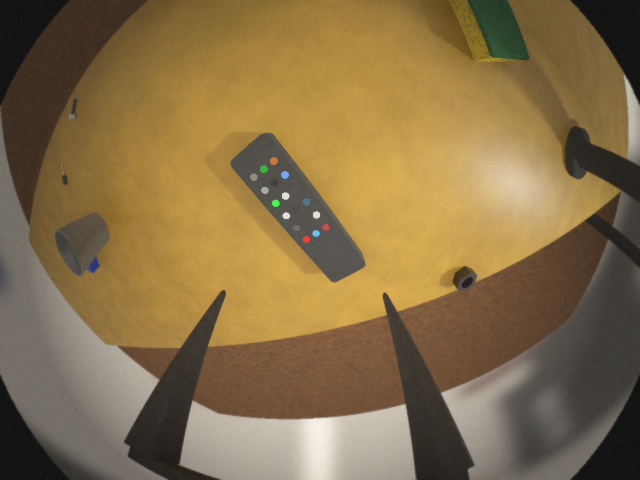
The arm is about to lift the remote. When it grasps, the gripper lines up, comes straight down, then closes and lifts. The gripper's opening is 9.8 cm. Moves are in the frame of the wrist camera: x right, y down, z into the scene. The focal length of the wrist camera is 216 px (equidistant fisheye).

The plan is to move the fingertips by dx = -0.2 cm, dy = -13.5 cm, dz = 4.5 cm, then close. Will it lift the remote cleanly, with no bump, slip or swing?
No.
